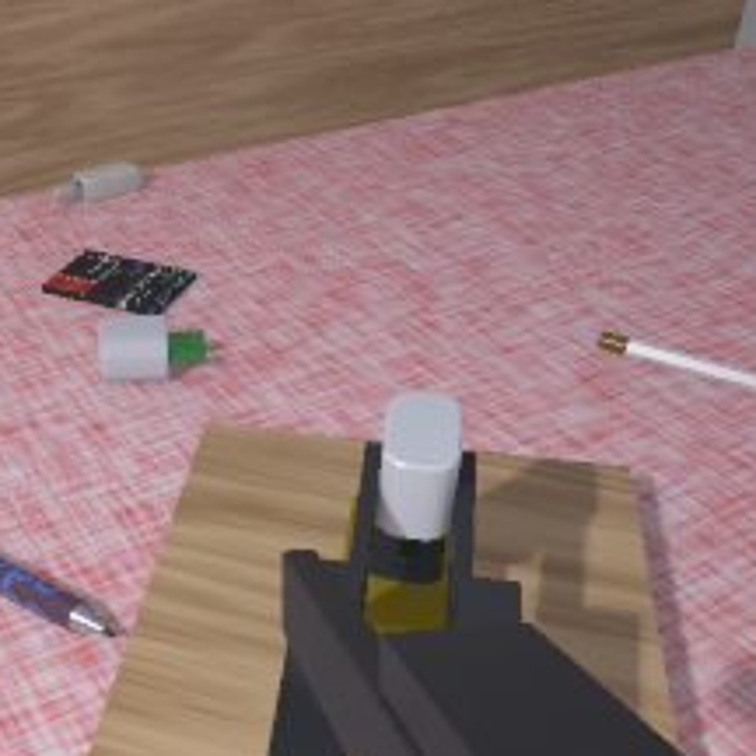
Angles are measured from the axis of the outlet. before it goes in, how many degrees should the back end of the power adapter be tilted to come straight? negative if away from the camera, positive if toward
-8°
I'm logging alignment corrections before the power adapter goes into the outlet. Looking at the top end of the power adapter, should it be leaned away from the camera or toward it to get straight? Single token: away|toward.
away
